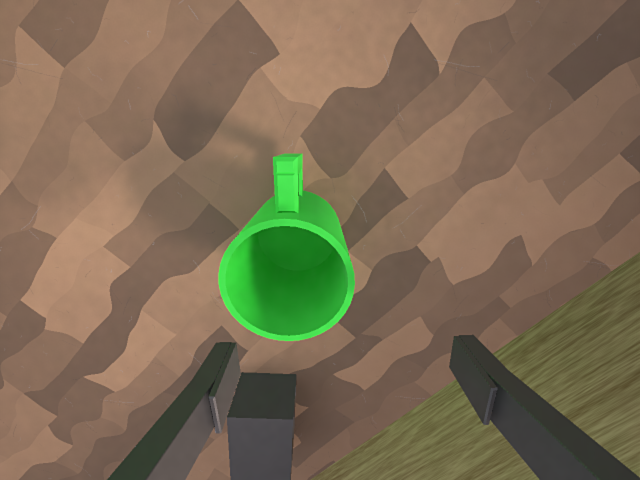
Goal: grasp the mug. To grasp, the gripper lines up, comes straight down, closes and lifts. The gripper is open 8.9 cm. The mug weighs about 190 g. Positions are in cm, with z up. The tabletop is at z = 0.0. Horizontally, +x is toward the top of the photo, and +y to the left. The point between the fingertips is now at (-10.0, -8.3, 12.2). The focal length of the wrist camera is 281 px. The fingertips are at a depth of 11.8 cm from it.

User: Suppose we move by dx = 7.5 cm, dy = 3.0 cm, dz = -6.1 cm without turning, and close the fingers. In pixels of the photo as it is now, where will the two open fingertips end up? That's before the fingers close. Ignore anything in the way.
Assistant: (198, 162) and (364, 158)

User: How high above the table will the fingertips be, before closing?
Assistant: 6.1 cm

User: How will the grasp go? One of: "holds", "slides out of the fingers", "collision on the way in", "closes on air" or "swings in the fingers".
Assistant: holds

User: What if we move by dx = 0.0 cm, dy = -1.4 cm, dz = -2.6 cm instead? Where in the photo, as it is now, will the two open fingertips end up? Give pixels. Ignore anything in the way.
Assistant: (279, 319) and (454, 314)

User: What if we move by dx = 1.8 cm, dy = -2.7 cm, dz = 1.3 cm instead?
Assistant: (300, 343) and (549, 335)

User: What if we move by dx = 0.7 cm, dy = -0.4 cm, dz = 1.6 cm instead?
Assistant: (236, 373) and (484, 365)

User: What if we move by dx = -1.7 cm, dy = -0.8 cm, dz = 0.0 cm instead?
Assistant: (260, 389) and (462, 382)
